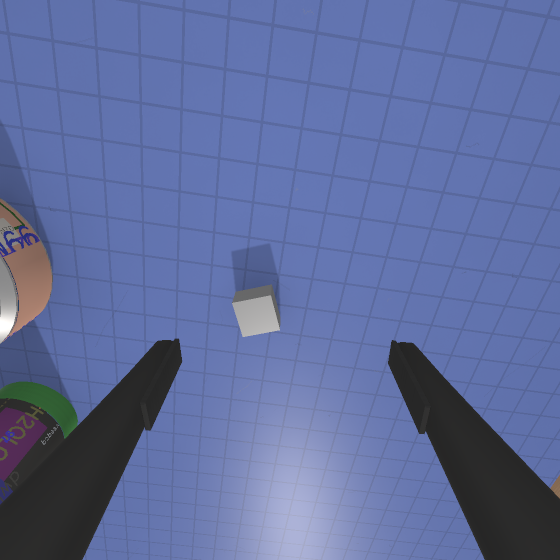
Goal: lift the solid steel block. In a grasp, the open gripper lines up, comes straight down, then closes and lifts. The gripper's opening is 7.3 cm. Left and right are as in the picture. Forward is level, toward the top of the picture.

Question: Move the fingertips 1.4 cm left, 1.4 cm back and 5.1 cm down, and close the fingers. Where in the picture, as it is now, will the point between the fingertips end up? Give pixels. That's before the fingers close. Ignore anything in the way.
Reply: (258, 313)

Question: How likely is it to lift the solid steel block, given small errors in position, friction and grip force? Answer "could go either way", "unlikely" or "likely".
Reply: unlikely
